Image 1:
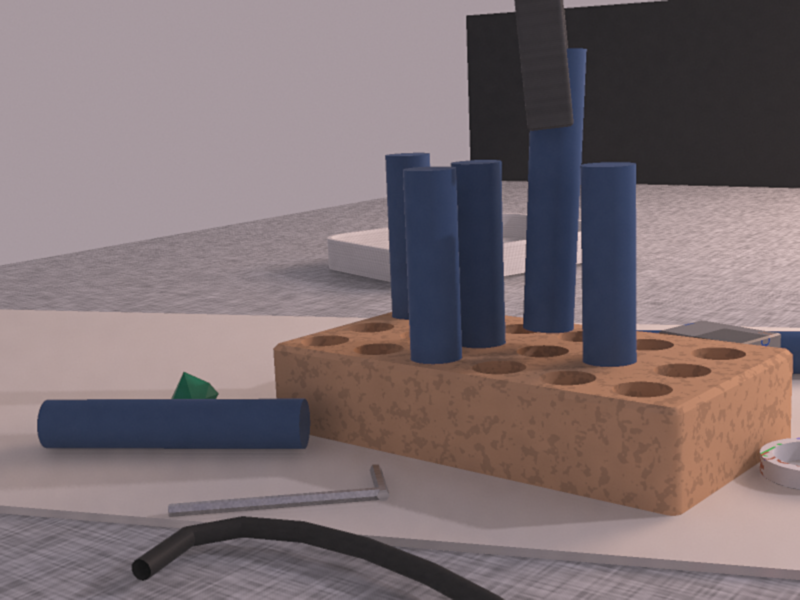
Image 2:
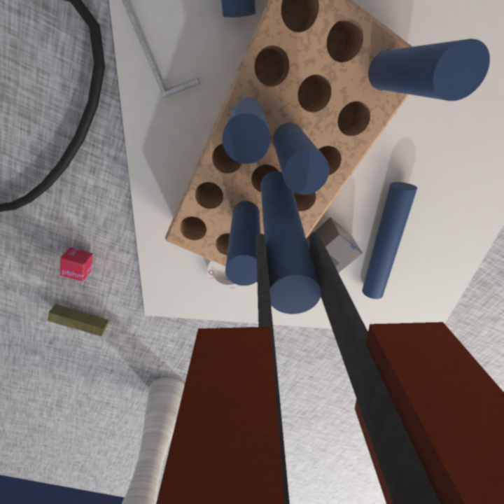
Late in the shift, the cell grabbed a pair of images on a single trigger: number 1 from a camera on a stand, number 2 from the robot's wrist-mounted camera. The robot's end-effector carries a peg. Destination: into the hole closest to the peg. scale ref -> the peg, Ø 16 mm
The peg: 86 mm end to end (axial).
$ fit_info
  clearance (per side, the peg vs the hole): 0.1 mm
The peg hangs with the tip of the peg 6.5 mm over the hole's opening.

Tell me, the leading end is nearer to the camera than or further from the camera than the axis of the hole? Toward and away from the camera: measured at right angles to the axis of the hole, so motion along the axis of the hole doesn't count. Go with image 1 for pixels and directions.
Further
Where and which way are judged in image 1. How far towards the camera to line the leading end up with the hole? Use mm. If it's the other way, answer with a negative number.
4.8
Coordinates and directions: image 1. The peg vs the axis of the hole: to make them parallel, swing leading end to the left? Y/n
No
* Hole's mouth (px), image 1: (542, 351)
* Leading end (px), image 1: (548, 327)
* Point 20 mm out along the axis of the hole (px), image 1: (541, 288)
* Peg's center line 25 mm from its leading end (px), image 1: (551, 249)
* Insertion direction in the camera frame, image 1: [0.04, 0.98, 0.19]
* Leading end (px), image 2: (275, 185)
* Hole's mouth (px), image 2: (265, 179)
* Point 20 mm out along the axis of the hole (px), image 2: (267, 191)
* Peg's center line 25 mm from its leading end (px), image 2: (279, 205)
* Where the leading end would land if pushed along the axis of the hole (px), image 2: (274, 181)
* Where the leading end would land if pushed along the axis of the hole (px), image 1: (548, 347)
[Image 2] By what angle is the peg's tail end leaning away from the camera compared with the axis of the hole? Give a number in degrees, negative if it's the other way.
3
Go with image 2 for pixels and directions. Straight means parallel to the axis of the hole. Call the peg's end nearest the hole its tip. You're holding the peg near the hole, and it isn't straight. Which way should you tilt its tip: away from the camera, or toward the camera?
away
